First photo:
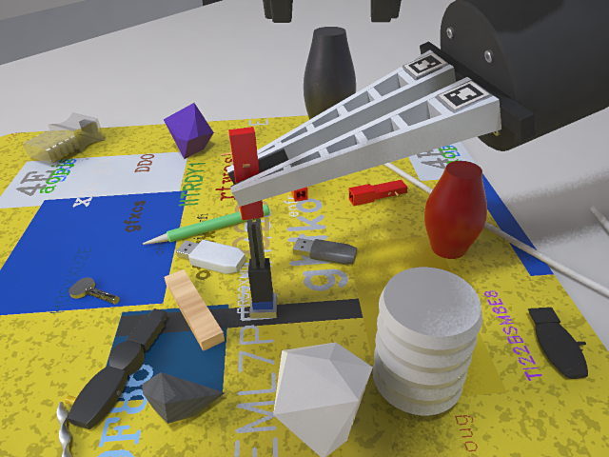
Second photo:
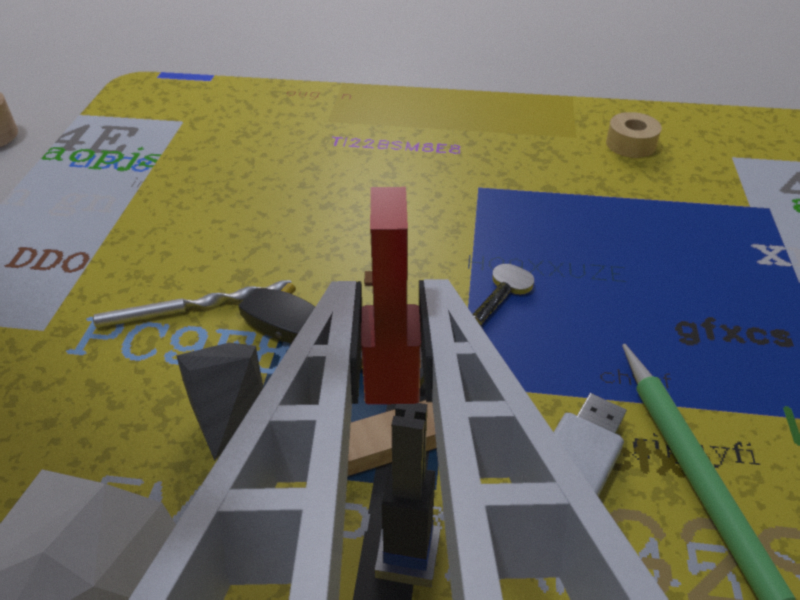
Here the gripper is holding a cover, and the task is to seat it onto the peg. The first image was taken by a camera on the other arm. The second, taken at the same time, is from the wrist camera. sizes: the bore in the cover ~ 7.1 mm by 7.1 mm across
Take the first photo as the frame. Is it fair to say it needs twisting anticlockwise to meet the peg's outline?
No
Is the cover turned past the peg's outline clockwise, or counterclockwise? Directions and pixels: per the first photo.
counterclockwise
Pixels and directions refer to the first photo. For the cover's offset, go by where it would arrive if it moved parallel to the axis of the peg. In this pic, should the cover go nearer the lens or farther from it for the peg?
Farther
